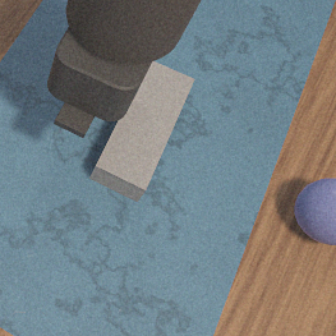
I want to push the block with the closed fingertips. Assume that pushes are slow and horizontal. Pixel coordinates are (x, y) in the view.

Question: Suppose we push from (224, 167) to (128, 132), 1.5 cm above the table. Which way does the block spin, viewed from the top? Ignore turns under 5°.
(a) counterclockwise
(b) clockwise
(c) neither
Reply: b
